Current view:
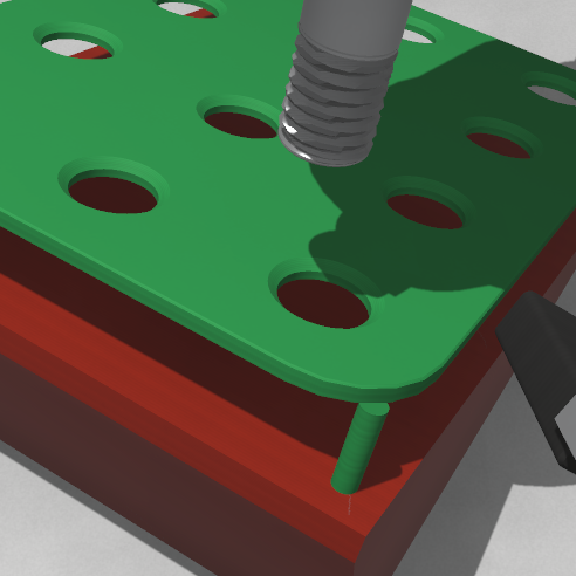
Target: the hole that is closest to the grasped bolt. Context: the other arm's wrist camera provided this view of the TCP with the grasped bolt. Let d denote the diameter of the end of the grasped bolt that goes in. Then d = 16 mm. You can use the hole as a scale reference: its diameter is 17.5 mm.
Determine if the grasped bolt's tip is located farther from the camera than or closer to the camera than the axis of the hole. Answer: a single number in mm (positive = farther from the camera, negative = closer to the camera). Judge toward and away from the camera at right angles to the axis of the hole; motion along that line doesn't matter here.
3.9

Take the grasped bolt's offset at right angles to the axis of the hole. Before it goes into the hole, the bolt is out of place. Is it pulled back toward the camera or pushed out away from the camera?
Pushed out

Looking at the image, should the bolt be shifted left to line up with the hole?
No

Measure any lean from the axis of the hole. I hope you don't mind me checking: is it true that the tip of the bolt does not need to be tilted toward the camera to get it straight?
No

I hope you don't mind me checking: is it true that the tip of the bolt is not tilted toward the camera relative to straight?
Yes

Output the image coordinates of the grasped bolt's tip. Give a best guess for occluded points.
[323, 142]

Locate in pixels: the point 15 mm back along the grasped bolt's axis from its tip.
[344, 55]

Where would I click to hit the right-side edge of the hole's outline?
[373, 304]

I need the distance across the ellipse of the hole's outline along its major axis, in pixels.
98

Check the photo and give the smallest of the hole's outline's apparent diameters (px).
53

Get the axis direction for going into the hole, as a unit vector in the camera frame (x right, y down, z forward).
[-0.19, 0.73, 0.66]

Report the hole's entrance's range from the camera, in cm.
17.2 cm

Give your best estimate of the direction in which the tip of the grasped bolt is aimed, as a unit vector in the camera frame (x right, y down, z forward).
[-0.16, 0.67, 0.73]

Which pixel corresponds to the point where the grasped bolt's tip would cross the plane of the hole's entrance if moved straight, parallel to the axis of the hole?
[290, 269]

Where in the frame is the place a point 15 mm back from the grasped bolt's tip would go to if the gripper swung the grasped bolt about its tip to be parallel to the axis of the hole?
[347, 52]
